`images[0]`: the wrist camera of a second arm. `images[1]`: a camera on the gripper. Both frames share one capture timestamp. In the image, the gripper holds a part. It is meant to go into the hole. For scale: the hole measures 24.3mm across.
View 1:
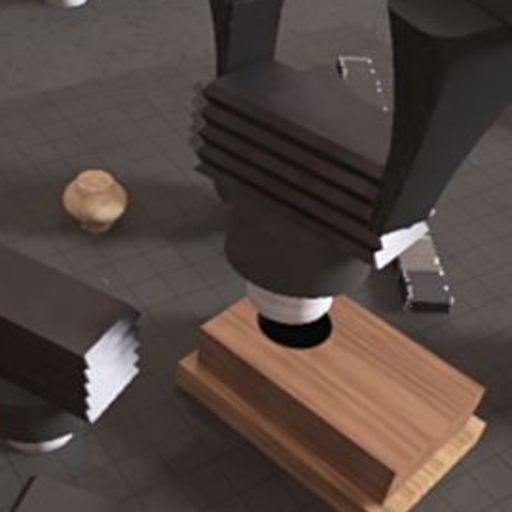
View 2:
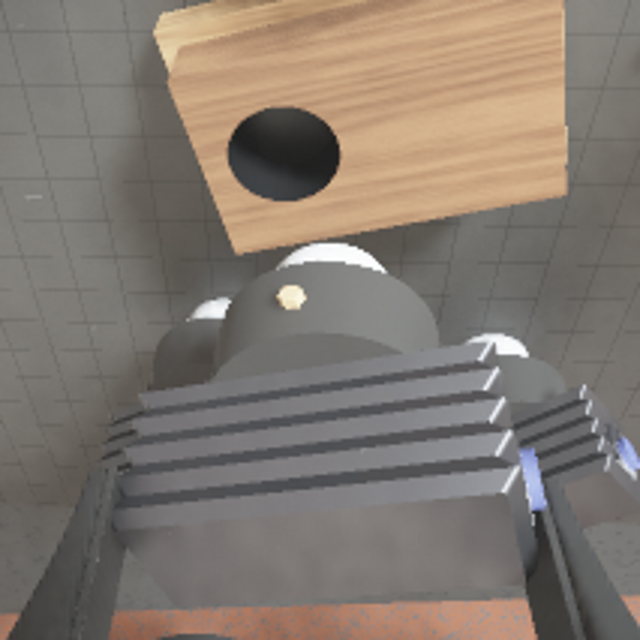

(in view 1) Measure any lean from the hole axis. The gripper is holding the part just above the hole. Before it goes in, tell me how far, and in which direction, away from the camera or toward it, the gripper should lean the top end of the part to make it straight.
3.4 degrees, toward the camera
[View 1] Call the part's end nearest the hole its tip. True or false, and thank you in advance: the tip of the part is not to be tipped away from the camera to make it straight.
False
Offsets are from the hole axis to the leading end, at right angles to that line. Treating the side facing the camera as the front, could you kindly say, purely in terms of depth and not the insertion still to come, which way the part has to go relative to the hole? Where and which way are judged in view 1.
Toward the back
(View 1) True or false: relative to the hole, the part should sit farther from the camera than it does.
True
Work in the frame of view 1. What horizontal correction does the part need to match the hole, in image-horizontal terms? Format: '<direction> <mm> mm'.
right 3.6 mm
